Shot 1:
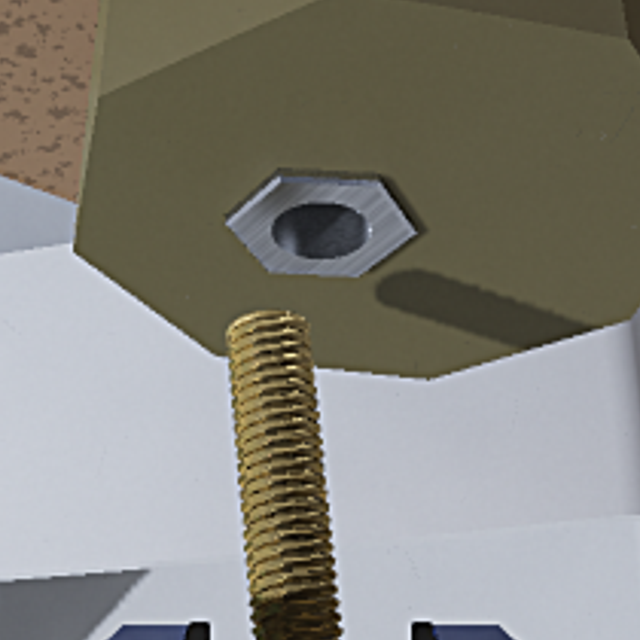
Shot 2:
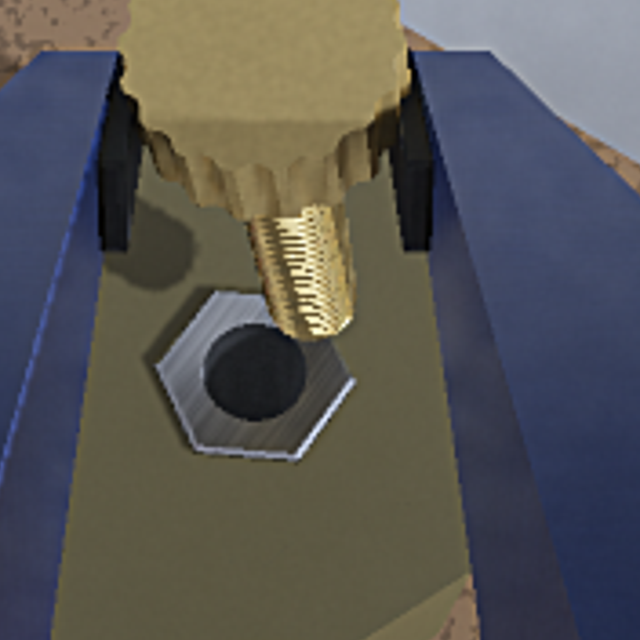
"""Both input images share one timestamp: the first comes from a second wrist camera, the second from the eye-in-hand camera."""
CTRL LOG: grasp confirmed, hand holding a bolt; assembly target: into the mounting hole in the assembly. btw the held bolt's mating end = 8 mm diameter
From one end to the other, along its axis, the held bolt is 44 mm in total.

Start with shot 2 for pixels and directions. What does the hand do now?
Tilt the bolt's tail end 6° right and 3° towards the camera, pivoting on its tip. Shift the bolt 5 mm left and 4 mm towards the camera. Then guide it straight in.
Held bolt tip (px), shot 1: [267, 329]
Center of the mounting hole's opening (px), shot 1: [321, 231]
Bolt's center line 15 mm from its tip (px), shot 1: [281, 476]
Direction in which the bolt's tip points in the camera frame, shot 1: [-0.10, -0.89, 0.44]
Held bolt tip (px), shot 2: [312, 300]
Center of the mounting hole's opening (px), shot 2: [254, 371]
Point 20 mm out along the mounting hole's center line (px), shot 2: [253, 296]
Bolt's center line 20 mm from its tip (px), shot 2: [292, 202]
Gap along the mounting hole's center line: 8 mm
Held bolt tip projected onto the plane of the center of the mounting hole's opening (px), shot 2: [310, 331]
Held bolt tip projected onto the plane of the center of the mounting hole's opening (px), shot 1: [268, 254]
